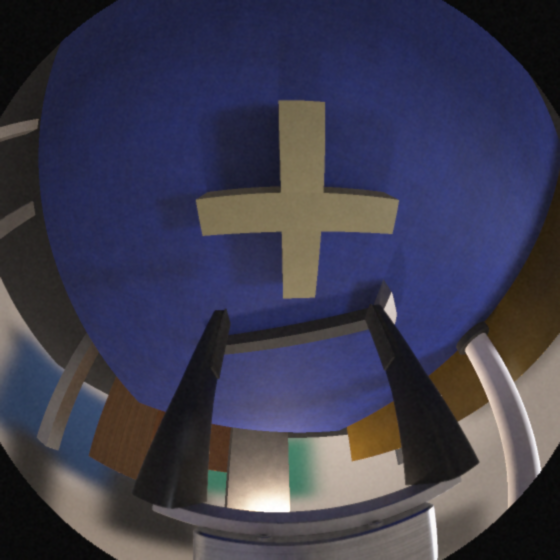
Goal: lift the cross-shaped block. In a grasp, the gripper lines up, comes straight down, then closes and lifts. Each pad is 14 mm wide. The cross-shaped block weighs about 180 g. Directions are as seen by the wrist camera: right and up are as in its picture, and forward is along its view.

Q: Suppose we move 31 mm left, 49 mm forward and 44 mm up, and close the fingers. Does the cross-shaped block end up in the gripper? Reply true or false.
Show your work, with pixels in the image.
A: Open fingertips: [208, 255] and [308, 251]
Their height above the table: 10 mm
Way in: a finger hits the cross-shaped block at [313, 254].
Answer: false

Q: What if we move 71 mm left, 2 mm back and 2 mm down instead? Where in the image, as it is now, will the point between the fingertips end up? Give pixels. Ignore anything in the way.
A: [187, 315]

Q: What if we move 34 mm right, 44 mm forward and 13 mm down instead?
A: [334, 320]
